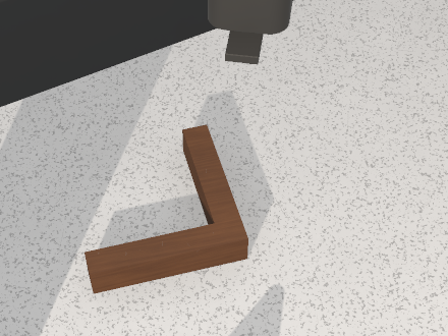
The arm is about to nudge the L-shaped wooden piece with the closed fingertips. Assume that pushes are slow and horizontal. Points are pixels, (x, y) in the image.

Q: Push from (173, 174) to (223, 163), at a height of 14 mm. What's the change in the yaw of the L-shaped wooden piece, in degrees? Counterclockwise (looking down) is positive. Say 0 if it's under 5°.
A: -19

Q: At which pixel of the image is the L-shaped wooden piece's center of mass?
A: (187, 221)

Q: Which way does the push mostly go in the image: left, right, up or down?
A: right
